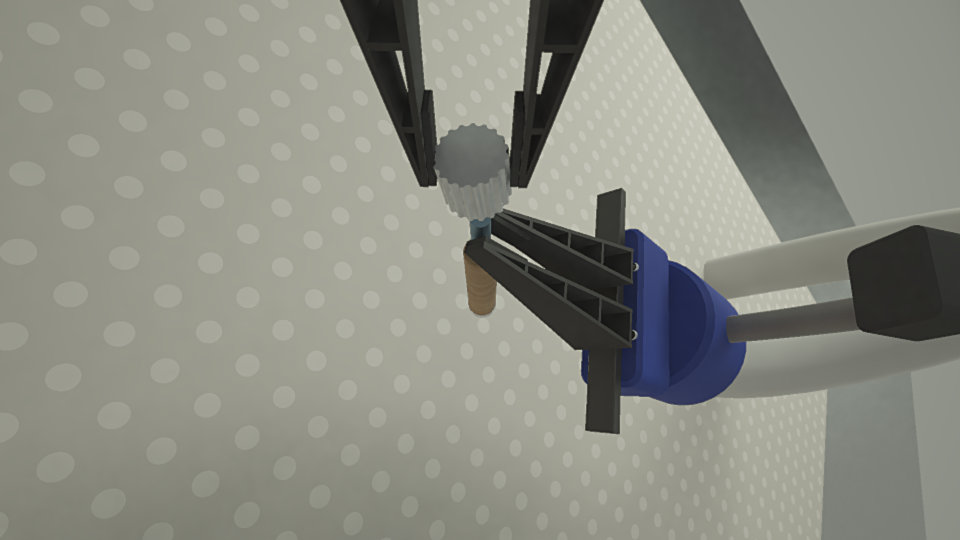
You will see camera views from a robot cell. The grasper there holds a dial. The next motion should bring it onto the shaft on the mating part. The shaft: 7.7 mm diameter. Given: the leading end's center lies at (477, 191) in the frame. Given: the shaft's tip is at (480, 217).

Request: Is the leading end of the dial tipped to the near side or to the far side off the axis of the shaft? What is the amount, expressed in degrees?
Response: near side, 0.3°
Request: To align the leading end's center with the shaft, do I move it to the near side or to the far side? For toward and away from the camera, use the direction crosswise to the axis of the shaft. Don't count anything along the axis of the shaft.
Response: far side
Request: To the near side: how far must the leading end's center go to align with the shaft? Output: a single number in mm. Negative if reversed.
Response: -2.5
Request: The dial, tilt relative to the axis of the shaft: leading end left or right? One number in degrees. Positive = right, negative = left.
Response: 5.4
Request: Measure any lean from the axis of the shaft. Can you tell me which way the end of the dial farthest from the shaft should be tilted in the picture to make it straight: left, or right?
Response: Right
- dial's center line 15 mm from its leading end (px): (471, 162)
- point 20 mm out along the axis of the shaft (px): (479, 186)
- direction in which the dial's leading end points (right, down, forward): [0.10, 0.38, 0.92]
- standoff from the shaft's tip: 21.4 mm
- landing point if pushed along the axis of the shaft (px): (478, 223)
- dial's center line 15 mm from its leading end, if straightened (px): (477, 161)
